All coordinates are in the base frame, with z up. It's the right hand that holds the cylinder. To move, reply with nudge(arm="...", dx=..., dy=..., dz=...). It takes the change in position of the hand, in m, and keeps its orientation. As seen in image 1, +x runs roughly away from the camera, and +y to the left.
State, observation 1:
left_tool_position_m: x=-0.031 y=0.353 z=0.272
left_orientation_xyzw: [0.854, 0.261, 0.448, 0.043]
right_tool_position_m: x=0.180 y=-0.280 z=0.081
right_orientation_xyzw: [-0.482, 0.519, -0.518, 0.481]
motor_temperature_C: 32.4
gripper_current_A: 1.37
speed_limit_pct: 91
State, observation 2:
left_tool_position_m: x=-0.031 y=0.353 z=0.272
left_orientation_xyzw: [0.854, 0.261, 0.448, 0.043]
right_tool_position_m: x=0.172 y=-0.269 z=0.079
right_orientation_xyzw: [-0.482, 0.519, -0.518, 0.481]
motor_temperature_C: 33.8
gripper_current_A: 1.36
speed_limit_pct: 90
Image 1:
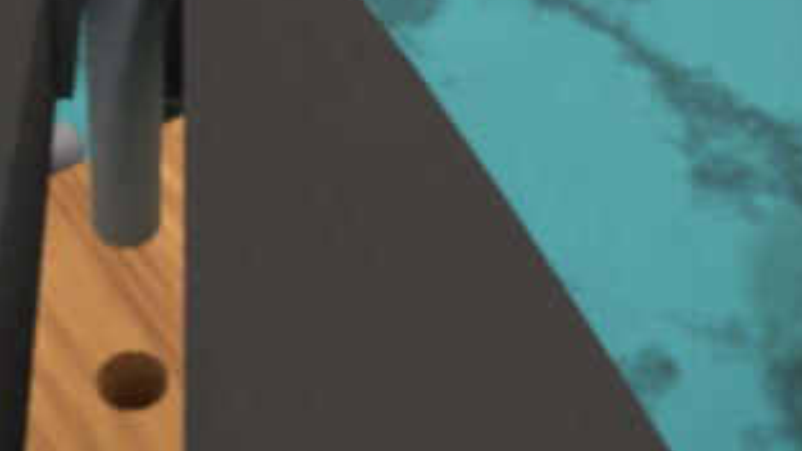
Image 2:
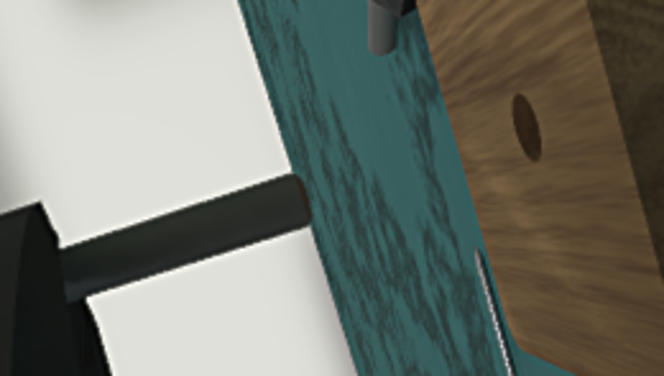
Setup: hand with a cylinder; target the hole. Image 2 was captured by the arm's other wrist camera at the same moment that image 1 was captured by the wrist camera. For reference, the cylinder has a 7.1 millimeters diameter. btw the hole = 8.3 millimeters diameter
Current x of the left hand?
-0.031 m

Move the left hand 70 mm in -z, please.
nudge(arm="left", dx=0.000, dy=0.000, dz=-0.070)
